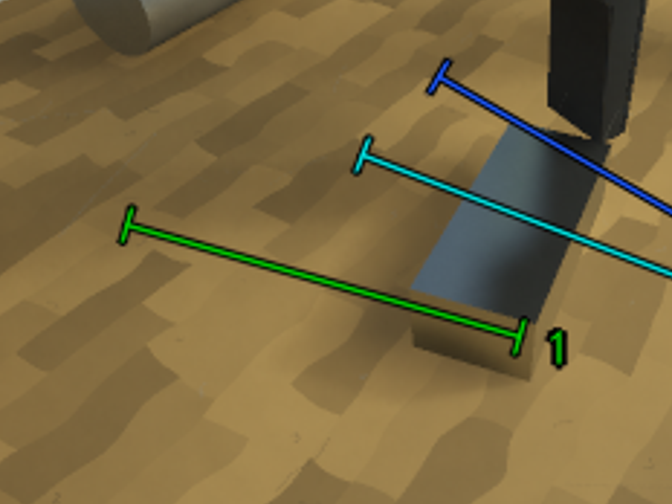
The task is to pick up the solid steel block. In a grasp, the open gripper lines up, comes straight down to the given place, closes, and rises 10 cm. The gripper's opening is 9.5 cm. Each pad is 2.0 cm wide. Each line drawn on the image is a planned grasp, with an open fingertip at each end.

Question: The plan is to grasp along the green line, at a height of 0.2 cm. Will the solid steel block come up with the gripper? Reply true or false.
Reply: false
